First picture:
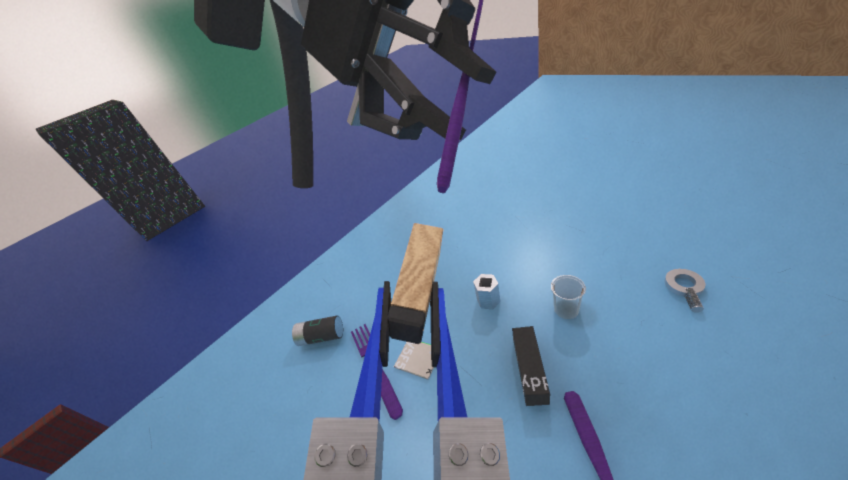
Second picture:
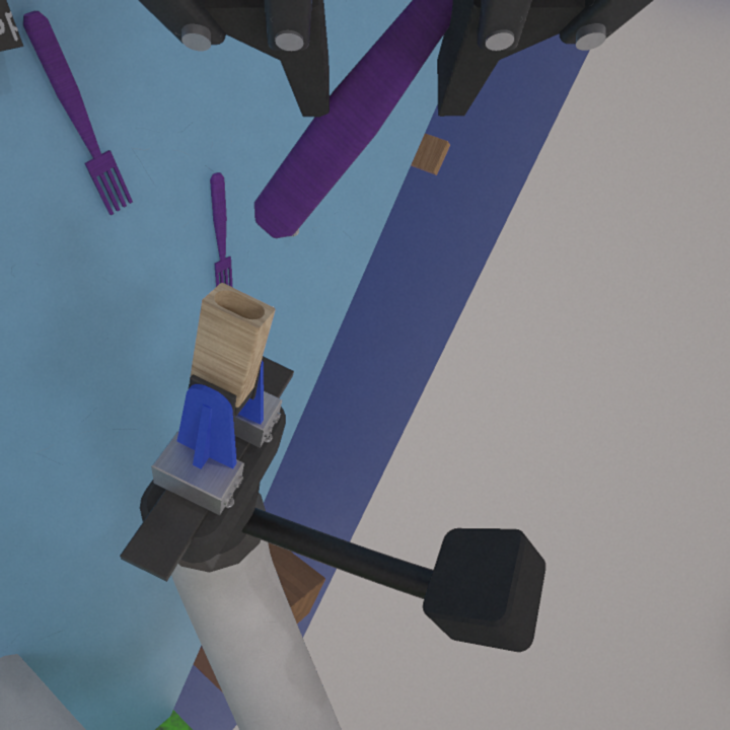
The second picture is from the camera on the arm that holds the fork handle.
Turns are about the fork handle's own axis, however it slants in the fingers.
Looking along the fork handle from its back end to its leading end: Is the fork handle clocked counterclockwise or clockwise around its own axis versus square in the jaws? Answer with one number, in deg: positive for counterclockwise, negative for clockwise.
-21
